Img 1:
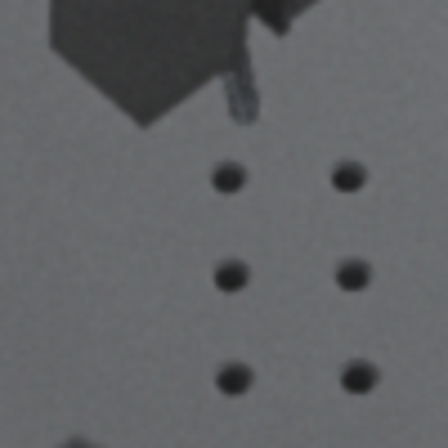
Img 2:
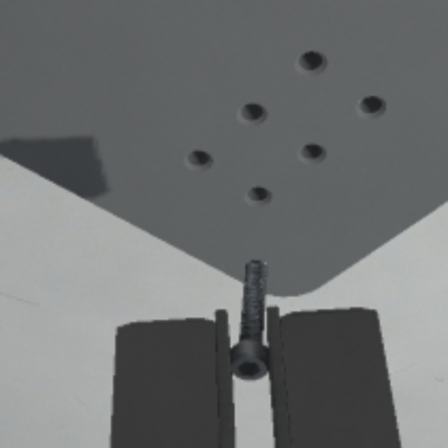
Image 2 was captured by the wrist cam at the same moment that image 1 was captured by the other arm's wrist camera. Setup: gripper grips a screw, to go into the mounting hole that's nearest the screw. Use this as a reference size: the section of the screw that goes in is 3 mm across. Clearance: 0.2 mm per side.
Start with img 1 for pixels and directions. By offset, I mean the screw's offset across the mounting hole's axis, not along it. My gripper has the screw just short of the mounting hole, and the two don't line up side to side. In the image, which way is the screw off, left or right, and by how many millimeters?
Right, 1.3 mm
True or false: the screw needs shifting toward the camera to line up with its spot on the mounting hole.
False
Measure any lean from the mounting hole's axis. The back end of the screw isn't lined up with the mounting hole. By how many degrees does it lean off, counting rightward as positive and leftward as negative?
-10°
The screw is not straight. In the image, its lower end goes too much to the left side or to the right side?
right
